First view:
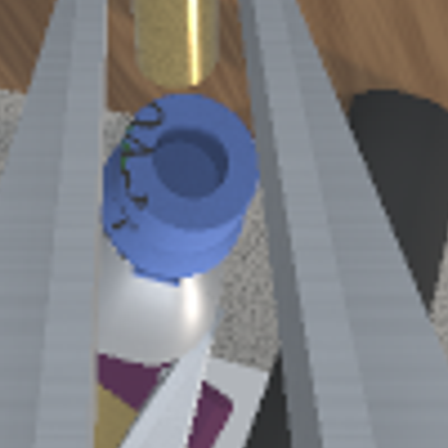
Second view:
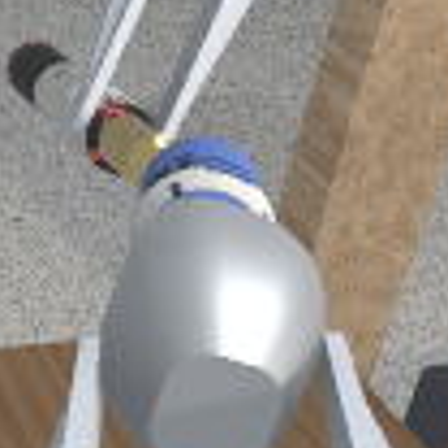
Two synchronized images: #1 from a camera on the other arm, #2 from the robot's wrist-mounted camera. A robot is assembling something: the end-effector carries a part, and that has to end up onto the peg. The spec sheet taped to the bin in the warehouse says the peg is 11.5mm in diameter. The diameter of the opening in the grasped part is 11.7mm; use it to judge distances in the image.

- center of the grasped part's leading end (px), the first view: (190, 160)
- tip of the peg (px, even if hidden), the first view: (176, 64)
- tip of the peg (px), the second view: (157, 167)
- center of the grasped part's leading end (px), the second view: (200, 194)
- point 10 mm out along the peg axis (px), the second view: (172, 179)
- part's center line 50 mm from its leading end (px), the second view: (209, 332)
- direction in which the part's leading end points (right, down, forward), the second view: [0.00, -0.40, 0.91]
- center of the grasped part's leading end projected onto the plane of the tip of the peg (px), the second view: (165, 167)
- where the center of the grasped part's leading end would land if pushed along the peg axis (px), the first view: (187, 68)
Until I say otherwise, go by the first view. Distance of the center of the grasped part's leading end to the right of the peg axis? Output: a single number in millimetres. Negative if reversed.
1.5
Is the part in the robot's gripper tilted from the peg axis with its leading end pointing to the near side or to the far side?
near side
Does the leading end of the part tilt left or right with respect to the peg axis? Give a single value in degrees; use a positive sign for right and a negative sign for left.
11
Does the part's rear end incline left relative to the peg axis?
yes
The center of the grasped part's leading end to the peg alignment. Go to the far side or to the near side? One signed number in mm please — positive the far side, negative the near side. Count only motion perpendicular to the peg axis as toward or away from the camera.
0.8
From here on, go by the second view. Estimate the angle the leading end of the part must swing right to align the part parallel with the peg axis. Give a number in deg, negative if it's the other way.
-17
